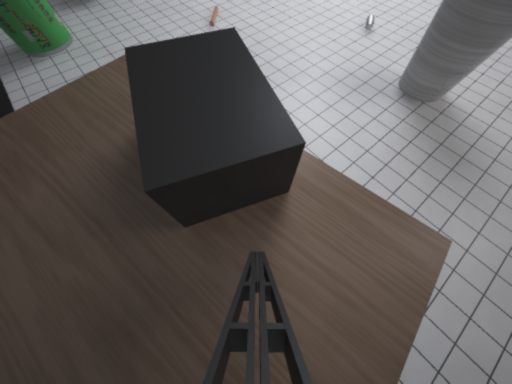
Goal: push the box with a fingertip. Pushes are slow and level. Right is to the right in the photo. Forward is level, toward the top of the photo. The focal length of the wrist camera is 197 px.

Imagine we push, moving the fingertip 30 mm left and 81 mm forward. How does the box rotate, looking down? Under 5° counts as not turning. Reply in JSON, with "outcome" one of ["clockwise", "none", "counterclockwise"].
{"outcome": "none"}

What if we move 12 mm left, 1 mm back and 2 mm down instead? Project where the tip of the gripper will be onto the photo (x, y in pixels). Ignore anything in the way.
(236, 258)

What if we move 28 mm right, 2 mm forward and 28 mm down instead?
(296, 258)

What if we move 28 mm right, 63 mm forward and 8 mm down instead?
(293, 172)

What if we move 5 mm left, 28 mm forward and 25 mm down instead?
(250, 222)

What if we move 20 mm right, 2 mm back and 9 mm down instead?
(289, 262)

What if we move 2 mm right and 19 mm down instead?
(260, 260)

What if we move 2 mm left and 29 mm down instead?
(253, 263)
